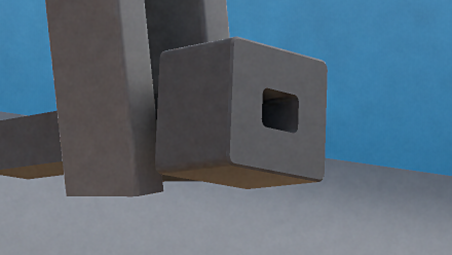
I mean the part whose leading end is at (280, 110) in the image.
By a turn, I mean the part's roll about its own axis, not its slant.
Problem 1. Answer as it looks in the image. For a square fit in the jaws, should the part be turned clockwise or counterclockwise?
counterclockwise

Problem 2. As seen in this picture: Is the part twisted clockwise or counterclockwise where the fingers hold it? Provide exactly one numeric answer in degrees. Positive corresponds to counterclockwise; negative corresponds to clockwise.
-15

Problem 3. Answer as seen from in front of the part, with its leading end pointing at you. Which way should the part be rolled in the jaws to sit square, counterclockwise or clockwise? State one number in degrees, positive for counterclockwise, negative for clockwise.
15

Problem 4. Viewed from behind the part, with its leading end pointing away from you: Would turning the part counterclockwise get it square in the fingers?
no
